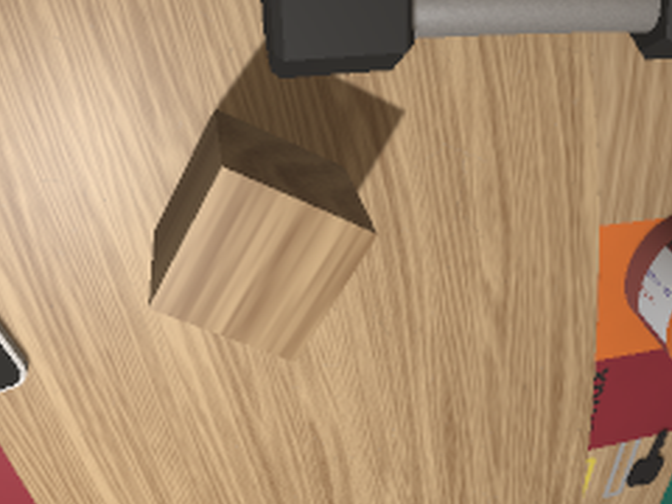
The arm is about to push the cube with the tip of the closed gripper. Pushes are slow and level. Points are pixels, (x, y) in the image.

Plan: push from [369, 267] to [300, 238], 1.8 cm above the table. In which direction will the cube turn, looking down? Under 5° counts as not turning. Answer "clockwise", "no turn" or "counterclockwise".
no turn
